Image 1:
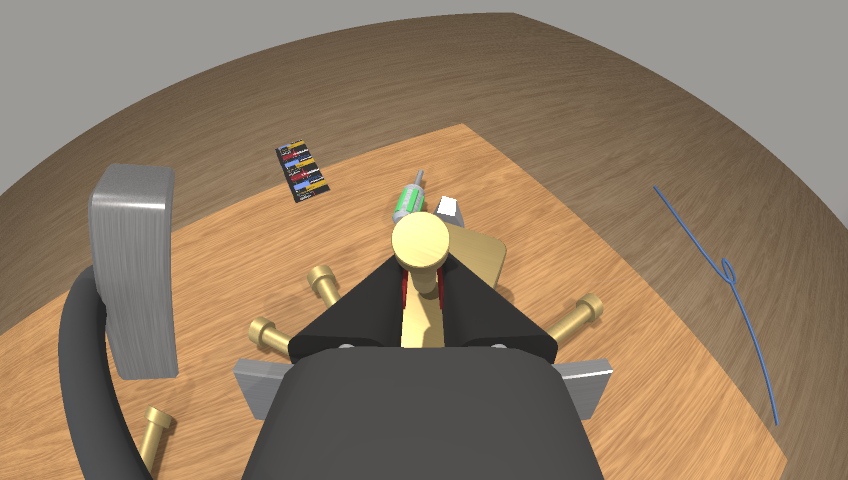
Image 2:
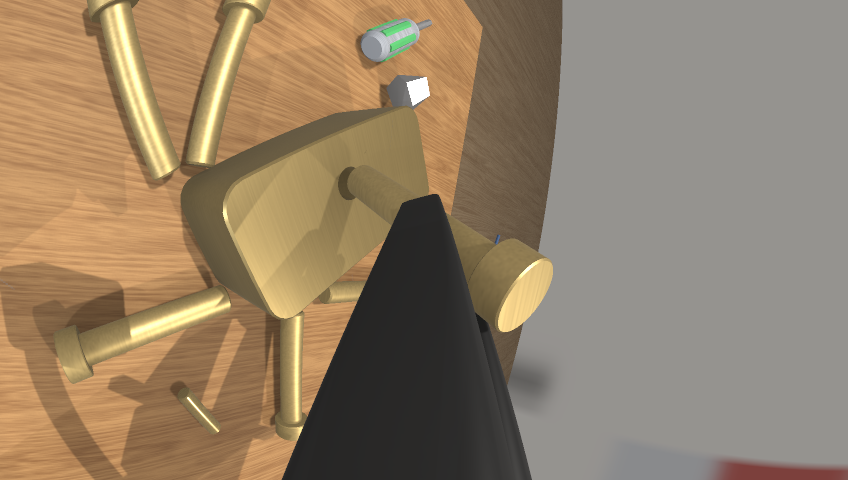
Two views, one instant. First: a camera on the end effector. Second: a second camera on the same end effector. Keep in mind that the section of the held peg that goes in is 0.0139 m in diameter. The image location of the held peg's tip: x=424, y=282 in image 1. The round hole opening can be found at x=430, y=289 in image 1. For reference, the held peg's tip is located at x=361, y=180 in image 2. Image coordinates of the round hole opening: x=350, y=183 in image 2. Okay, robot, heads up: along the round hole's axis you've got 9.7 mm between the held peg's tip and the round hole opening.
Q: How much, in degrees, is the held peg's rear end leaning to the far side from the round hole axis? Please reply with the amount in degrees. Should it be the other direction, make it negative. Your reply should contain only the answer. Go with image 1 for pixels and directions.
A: -23
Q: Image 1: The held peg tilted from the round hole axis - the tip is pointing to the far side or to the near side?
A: Far side
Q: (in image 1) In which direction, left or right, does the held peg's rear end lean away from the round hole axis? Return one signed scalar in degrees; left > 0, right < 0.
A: 1
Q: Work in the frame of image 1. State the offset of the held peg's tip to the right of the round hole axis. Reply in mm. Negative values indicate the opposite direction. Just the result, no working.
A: -3.8
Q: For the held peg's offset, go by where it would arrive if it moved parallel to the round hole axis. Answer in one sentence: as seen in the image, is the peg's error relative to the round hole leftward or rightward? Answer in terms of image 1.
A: Its error is leftward.
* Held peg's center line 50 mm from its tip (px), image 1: x=422, y=262
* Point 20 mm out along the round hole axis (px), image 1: x=430, y=271
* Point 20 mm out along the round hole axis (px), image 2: x=385, y=186
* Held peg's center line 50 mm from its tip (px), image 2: x=436, y=232
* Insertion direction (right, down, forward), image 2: [-0.84, -0.17, 0.52]
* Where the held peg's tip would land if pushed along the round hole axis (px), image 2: x=345, y=179
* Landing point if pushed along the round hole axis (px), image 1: x=424, y=291
